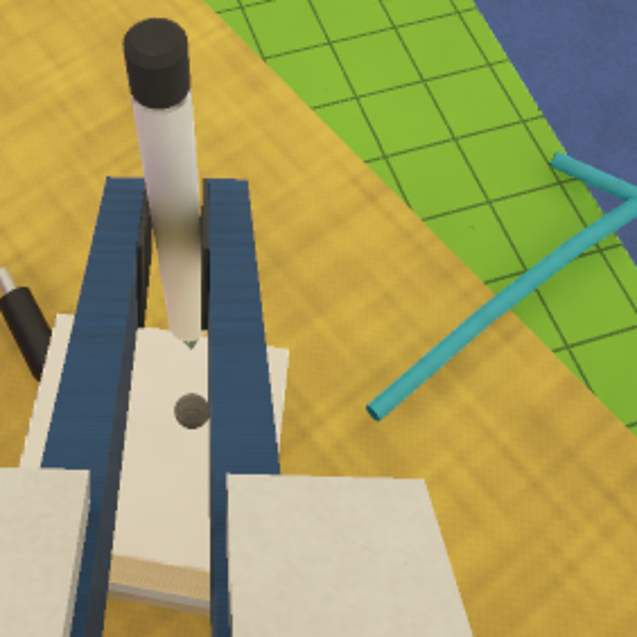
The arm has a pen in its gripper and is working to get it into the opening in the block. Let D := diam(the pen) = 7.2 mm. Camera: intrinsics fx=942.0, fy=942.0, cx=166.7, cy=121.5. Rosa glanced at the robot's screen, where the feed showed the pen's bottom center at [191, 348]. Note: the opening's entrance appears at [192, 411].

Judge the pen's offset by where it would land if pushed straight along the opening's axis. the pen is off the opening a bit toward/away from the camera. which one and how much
toward, 2.3 mm
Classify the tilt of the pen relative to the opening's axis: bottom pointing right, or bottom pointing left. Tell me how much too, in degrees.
3° right
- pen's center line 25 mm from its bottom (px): [185, 297]
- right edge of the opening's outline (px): [209, 411]
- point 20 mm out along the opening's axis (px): [192, 383]
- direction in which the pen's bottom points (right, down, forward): [0.06, 0.55, 0.83]
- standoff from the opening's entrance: 48.1 mm
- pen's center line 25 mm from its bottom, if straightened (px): [192, 296]
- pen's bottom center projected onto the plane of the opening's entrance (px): [190, 420]
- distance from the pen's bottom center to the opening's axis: 2.3 mm
